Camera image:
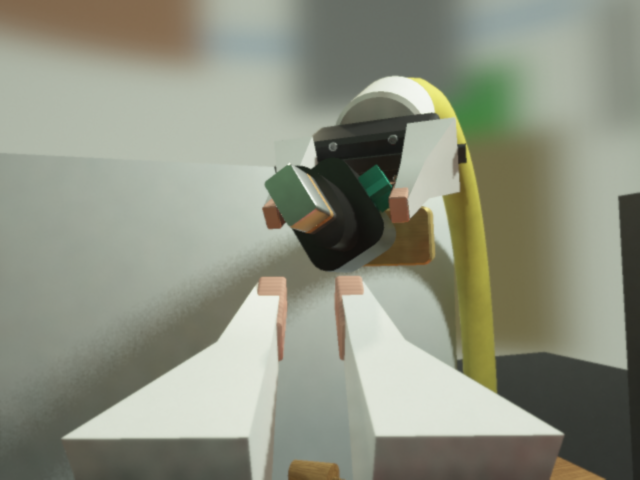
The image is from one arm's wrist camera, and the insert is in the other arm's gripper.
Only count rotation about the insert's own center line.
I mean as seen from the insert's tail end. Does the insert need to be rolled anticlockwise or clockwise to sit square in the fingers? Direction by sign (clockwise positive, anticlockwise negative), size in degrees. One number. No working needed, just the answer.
-32
